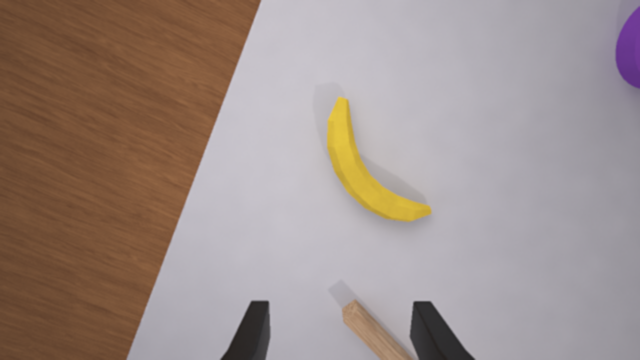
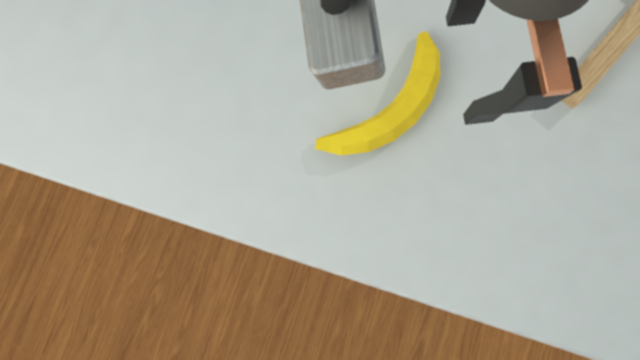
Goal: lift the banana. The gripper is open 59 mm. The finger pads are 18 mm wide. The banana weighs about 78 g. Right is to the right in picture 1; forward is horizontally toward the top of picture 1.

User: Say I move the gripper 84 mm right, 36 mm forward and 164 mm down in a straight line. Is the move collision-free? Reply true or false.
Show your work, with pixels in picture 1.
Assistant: Path of the gripper's tip: (340, 319) to (412, 163)
Height above the table: 195 mm to 31 mm
Nothing is in the way.
Answer: true
